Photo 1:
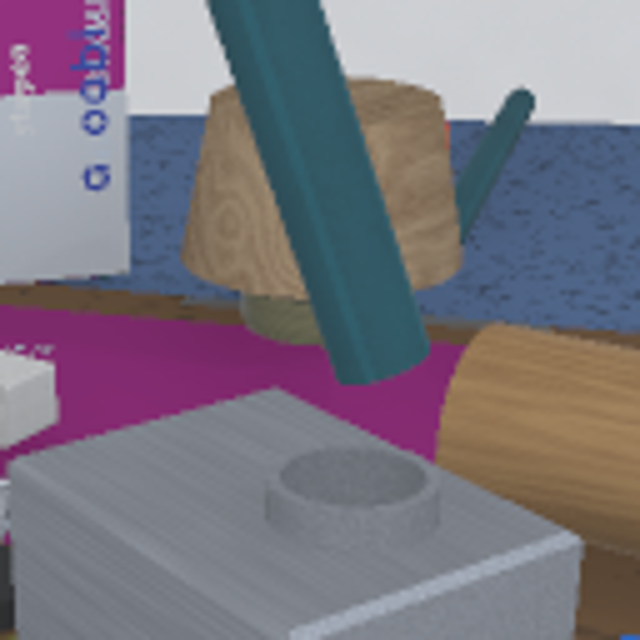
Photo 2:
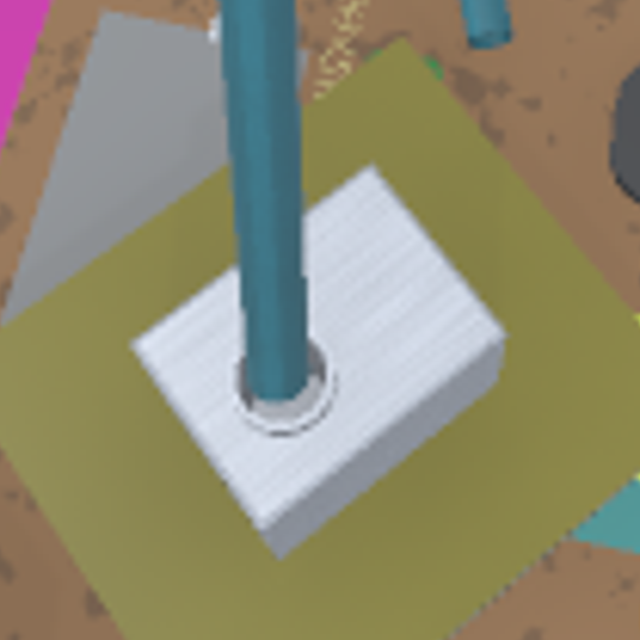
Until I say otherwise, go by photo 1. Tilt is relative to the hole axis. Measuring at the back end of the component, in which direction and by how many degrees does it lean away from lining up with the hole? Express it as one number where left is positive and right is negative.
+20°

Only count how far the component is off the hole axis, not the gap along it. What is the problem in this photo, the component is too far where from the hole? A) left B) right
B

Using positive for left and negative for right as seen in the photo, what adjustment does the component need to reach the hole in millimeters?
+2 mm

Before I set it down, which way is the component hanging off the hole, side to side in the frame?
Right
